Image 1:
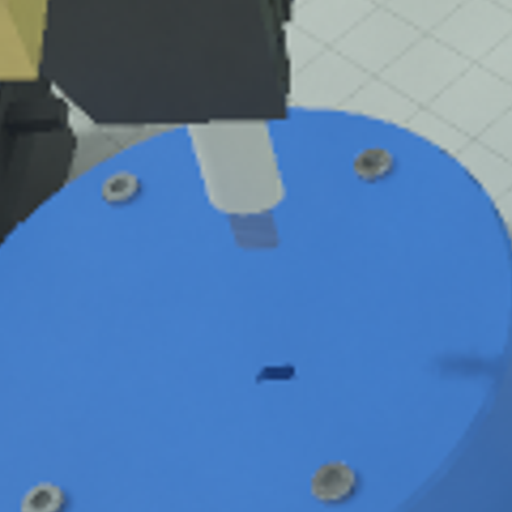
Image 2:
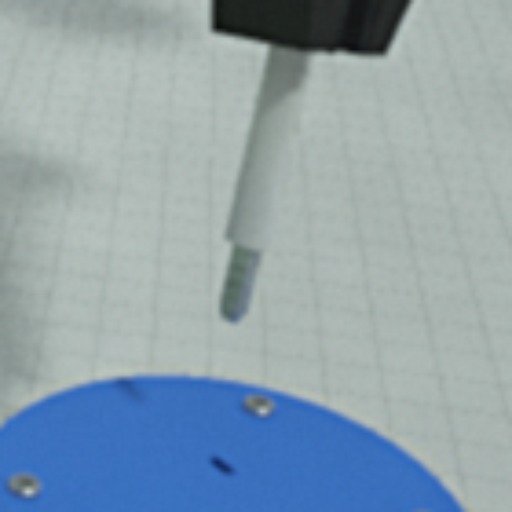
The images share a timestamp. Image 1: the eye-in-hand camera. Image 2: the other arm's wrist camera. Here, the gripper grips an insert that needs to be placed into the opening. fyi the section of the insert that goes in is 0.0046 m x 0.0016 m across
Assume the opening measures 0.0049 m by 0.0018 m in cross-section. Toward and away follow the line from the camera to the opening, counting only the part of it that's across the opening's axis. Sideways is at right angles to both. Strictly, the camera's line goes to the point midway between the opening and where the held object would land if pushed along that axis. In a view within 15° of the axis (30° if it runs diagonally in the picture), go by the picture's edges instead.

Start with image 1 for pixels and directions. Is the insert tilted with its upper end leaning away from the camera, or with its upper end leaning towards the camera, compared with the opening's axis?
towards
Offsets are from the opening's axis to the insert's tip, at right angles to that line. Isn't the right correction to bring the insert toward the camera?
No
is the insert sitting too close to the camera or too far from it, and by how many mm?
too close to the camera, 2.3 mm
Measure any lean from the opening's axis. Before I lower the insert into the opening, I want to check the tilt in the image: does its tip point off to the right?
No
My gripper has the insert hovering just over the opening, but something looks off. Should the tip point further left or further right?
Further right.
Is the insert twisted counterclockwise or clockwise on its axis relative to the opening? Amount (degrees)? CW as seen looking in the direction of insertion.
Hard to tell from this view: somewhere between 16° clockwise and 16° counterclockwise. A closer look or another angle would help.
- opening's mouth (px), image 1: (276, 373)
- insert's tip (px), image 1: (261, 246)
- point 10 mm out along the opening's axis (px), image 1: (252, 320)
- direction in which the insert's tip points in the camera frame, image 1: [0.01, 0.57, 0.82]
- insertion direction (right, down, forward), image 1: [0.18, 0.72, 0.67]
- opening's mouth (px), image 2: (220, 465)
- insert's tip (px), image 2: (228, 320)
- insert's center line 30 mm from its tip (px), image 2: (277, 113)
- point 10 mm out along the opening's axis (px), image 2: (233, 410)
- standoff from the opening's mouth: 22.7 mm
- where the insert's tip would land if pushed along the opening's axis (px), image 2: (201, 448)
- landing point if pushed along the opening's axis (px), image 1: (315, 372)
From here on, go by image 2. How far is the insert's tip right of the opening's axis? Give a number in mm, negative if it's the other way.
-3.3
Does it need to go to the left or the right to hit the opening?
right
